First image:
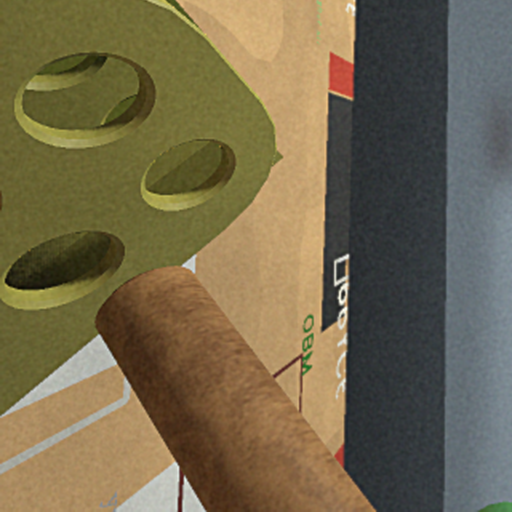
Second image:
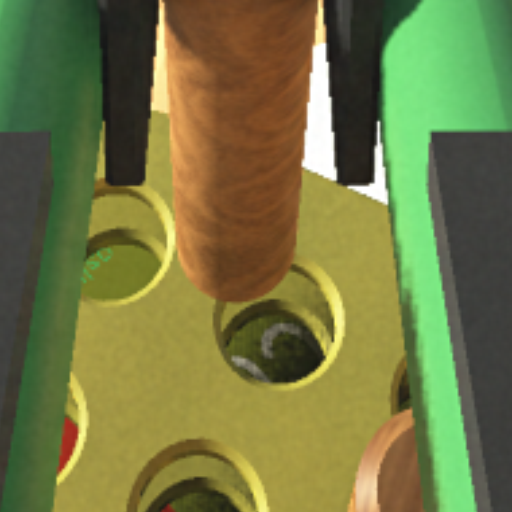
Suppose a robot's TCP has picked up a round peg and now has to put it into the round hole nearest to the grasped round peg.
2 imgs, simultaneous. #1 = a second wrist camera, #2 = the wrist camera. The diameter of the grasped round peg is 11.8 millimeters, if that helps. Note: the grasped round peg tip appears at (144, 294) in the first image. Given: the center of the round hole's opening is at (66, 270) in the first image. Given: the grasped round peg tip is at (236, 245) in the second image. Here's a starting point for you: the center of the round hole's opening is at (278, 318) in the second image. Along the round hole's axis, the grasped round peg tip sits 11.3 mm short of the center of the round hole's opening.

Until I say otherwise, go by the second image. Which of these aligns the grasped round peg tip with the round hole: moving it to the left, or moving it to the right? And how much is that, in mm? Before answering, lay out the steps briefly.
Tip at (236, 245), round hole at (278, 318)
Gap along the axis ≈ 11.3 mm
Pushed straight in, it lands at (235, 284)
Its miss has a component of 44.0 px to the left
Scale that way ≈ 9.6 px/mm
Offset = 44.0 / 9.6 = 4.6 mm
Answer: 4.6 mm right
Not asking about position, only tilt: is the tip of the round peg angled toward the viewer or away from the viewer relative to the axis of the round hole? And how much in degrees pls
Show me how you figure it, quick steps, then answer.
If it were straight, the round peg would be seen about 20° from end-on
It's seen about 20° from end-on
Its back end leans 20 - 20 = 0°
Answer: 0 degrees
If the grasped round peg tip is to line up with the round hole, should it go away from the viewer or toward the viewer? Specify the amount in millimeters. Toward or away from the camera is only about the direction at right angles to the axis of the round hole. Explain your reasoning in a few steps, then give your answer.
The second image: tip at (236, 245), round hole at (278, 318)
The first image: tip at (144, 294), round hole at (66, 270)
Let g be the gap along the axis, d the offset away from the second image's camera, and s the offset to the right in the second image
s ≈ -4.6 mm
In the second image it looks 6.2 mm out along the axis: 0.3 g + 0.95 d + 0.04 s = 6.2
In the first image it looks 7.5 mm out along the axis: 0.73 g + 0.47 d + 0.49 s = 7.5
Solving: g = 11.3 mm, d = 3.1 mm
Answer: 3.1 mm toward
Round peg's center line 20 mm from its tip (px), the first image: (218, 402)
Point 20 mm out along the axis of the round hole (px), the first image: (126, 372)
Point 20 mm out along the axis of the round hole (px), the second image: (283, 248)
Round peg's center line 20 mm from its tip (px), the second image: (237, 160)
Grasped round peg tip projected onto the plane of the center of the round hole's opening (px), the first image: (110, 244)
